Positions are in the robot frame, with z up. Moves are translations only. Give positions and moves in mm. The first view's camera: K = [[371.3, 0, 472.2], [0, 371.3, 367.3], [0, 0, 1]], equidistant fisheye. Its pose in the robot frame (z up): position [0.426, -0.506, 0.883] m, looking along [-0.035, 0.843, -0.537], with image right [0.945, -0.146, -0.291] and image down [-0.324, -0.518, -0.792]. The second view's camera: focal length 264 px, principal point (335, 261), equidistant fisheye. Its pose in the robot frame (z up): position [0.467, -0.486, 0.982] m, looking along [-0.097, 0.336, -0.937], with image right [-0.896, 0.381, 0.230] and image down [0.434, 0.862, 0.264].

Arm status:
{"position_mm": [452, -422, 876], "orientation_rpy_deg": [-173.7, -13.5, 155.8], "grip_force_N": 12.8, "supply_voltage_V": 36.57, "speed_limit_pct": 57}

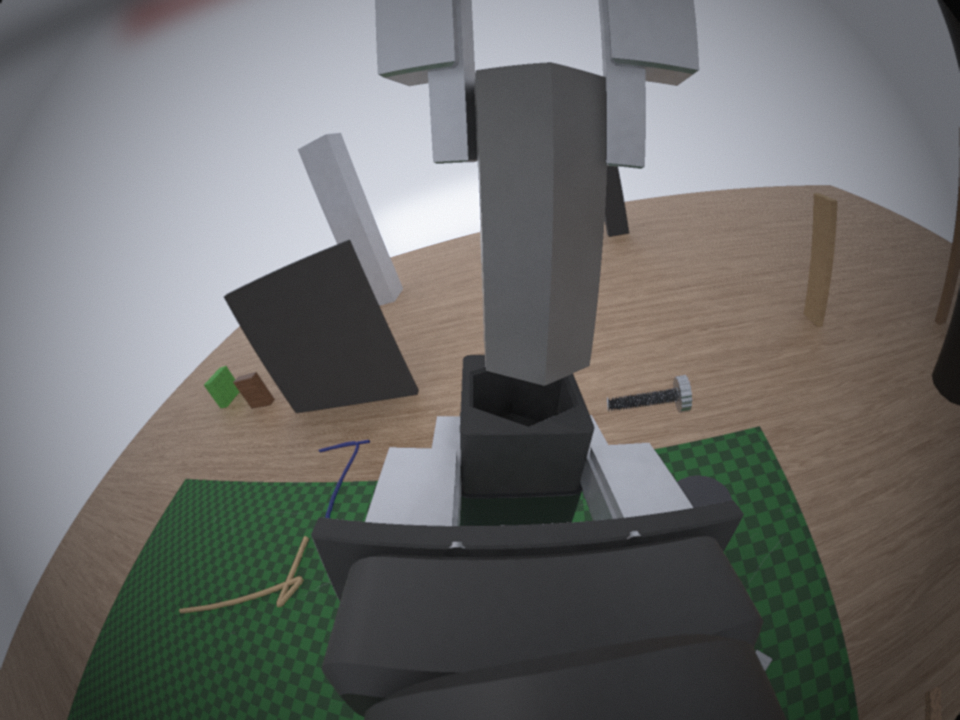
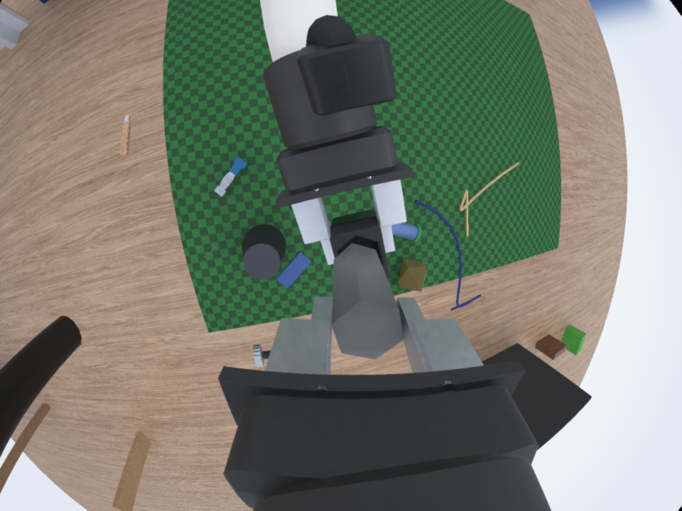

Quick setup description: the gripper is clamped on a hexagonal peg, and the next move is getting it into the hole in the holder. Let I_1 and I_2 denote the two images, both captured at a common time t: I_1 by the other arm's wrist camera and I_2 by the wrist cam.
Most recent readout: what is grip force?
12.8 N

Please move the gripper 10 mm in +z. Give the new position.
[452, -422, 886]

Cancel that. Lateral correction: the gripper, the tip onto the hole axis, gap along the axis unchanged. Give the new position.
[449, -422, 877]
